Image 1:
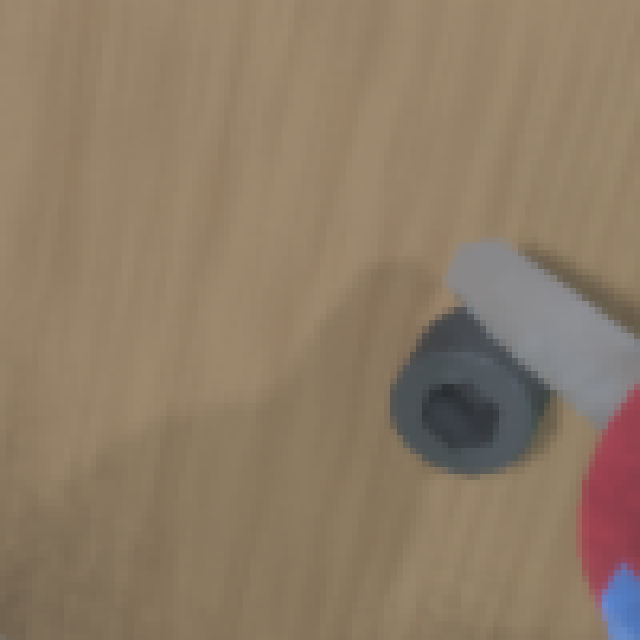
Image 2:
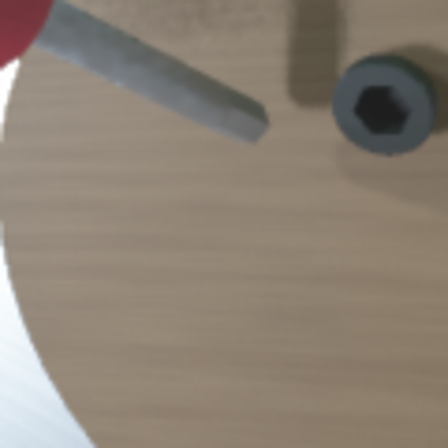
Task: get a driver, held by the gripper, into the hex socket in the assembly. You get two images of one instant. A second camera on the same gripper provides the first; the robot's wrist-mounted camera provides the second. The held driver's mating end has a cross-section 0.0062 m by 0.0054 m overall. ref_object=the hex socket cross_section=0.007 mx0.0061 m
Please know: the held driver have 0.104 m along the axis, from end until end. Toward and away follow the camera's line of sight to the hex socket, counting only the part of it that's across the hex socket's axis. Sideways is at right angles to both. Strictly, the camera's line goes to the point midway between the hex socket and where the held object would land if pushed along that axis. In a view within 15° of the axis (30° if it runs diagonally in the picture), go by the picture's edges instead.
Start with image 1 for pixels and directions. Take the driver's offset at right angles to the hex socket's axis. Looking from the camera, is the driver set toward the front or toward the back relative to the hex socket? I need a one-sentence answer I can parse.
It is set toward the front.
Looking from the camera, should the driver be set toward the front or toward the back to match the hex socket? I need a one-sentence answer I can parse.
It should be set toward the back.
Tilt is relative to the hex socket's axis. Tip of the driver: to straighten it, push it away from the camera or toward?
Toward
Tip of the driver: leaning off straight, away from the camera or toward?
Away
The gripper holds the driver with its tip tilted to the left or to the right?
The tip is tilted to the left.
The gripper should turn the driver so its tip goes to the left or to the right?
So the tip goes to the right.
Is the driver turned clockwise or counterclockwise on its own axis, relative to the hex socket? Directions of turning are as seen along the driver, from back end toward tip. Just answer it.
Clockwise
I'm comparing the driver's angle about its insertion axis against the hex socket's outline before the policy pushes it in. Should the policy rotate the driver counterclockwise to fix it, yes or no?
Yes.
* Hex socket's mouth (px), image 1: (460, 416)
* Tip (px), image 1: (482, 273)
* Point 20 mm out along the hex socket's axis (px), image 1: (390, 549)
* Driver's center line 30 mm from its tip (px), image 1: (616, 382)
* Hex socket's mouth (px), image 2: (382, 110)
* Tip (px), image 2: (250, 123)
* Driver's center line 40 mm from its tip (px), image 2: (61, 29)
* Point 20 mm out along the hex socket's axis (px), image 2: (367, 143)
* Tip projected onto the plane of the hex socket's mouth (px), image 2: (254, 118)
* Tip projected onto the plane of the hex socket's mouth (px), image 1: (494, 254)
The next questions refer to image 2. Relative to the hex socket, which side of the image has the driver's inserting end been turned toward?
Right
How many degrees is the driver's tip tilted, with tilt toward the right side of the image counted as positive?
22.5°
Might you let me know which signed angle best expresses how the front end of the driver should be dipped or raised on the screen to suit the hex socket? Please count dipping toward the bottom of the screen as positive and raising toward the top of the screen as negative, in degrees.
-23.4°
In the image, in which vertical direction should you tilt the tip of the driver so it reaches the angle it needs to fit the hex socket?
Up
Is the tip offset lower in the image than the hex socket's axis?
Yes
